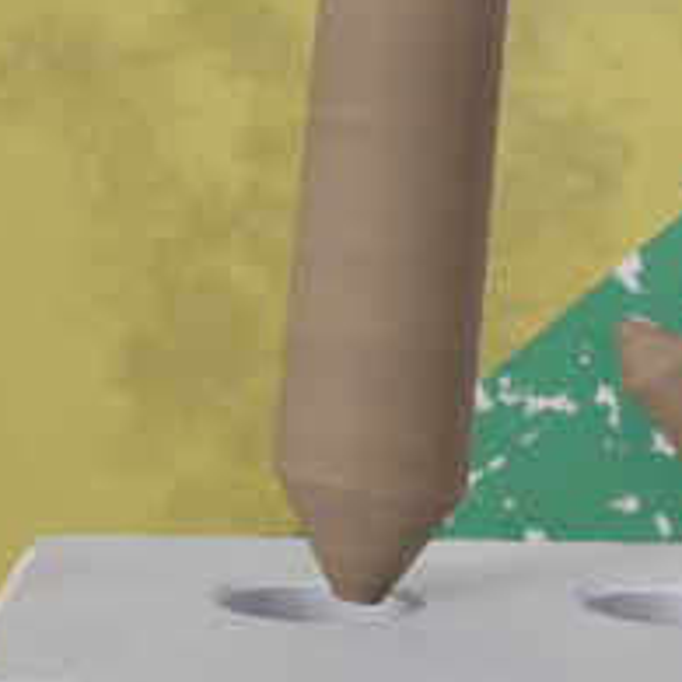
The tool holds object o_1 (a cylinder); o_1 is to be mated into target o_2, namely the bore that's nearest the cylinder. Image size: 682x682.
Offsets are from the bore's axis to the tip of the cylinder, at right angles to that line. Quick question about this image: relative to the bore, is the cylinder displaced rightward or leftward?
It's displaced rightward.
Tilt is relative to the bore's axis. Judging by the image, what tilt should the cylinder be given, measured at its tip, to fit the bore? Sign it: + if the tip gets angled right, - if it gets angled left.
6°
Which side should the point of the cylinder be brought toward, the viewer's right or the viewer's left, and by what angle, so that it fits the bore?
The viewer's right, 6°
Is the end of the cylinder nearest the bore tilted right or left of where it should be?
left
